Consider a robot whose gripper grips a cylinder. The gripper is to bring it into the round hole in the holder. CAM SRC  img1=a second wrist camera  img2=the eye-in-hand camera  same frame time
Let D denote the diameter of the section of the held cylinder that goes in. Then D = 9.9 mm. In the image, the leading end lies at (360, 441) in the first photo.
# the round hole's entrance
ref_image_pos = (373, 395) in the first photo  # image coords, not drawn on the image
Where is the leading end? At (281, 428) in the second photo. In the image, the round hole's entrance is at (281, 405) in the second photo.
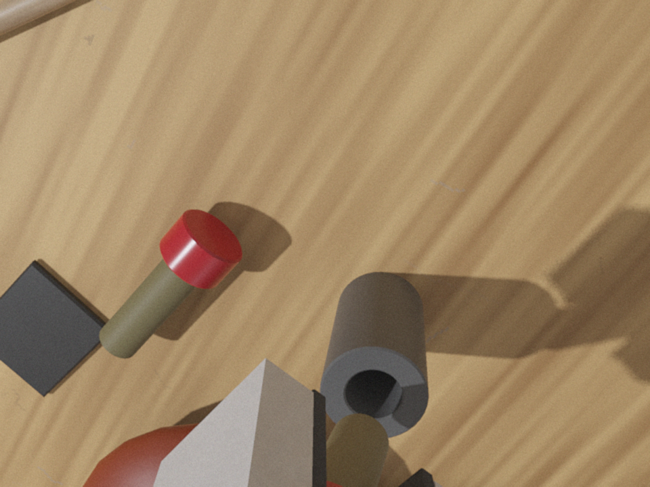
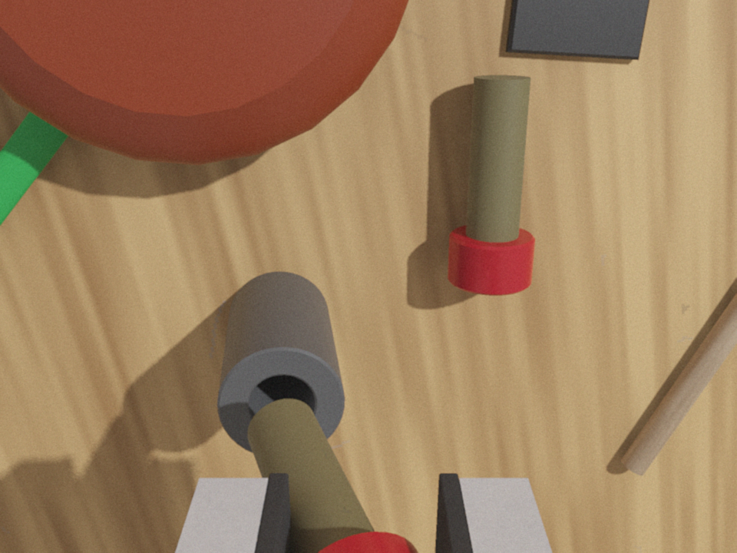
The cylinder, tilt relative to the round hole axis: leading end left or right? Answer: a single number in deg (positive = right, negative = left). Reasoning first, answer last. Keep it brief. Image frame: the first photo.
Leading end at (360, 441)
10 mm back along its center line: (348, 468)
If it were straight, that would be at (355, 483)
The difference has a component of 8.3 px left
At about 6.49 px/mm, that's 8.3 / 6.49 = 1.3 mm
Its rear end leans asin(1.3 / 10) = 7° that way, so its leading end points right
=> 7

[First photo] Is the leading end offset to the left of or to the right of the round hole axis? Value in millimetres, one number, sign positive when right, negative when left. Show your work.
Leading end at (360, 441), round hole at (373, 395)
Gap along the axis ≈ 10.7 mm
Pushed straight in, it lands at (363, 404)
Its miss has a component of 9.0 px left
Scale that way ≈ 5.43 px/mm
Offset = 9.0 / 5.43 = 1.7 mm
=> -1.7

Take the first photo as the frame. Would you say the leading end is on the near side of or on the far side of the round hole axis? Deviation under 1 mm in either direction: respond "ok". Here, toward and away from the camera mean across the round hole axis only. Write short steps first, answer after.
The first photo: leading end at (360, 441), round hole at (373, 395)
The second photo: leading end at (281, 428), round hole at (281, 405)
Let g be the gap along the axis, d the offset away from the first photo's camera, and s the offset to the right in the first photo
s ≈ -1.7 mm
In the first photo it looks 7.8 mm out along the axis: 0.56 g + 0.83 d + 0.01 s = 7.8
In the second photo it looks 3.1 mm out along the axis: 0.51 g - 0.66 d + 0.55 s = 3.1
Solving: g = 10.7 mm, d = 2.2 mm
=> far side

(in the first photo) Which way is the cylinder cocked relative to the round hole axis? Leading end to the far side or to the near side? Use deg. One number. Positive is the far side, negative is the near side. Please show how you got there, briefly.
Leading end at (360, 441)
10 mm back along its center line: (348, 468)
If it were straight, that would be at (355, 483)
The difference has a component of 11.9 px to the near side
At about 5.18 px/mm, that's 11.9 / 5.18 = 2.3 mm
Its rear end leans asin(2.3 / 10) = 13° that way, so its leading end points to the far side
=> 13

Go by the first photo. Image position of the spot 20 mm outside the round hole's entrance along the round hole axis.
(367, 470)

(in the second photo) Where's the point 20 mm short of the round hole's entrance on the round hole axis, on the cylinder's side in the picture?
(284, 484)

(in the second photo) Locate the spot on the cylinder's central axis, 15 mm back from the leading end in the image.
(313, 499)

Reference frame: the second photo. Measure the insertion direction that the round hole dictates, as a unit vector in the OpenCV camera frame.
[-0.12, -0.35, 0.93]

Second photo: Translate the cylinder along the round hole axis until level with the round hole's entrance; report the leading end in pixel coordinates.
(280, 390)

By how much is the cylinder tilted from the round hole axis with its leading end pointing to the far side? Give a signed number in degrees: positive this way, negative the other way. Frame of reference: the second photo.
-5

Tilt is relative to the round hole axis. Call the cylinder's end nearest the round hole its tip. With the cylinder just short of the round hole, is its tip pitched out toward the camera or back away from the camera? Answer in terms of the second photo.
Out toward the camera
